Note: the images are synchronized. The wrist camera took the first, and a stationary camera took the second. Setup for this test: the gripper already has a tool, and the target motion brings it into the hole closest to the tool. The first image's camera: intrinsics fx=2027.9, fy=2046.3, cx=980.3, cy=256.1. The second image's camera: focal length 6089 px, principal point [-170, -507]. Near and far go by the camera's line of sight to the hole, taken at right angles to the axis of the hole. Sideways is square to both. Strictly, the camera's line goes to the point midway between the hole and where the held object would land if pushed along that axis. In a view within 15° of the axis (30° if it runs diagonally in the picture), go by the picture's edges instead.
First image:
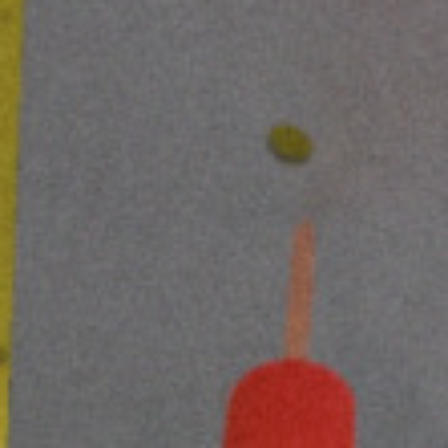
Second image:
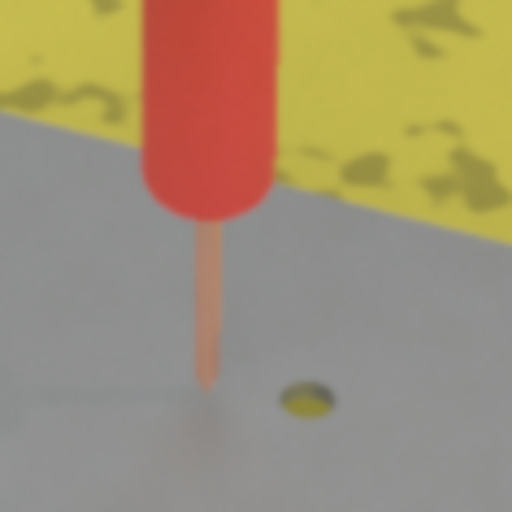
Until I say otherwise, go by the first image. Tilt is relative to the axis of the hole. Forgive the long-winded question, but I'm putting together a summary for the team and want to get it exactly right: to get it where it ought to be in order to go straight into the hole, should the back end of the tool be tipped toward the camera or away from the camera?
Away

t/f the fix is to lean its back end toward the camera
false

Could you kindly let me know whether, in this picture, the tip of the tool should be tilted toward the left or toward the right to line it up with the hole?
The tip should be tilted toward the right.

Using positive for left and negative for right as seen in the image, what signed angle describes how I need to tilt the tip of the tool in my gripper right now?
-12.5°

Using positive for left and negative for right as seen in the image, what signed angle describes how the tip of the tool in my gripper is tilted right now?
12.5°

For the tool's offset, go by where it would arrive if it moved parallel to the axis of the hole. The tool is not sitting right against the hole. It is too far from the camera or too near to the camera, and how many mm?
Too far from the camera, by 6.4 mm.

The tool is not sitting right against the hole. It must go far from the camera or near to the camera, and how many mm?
Near to the camera, by 6.4 mm.

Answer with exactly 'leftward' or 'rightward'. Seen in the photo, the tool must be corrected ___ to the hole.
leftward

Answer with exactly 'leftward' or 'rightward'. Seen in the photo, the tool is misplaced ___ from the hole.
rightward
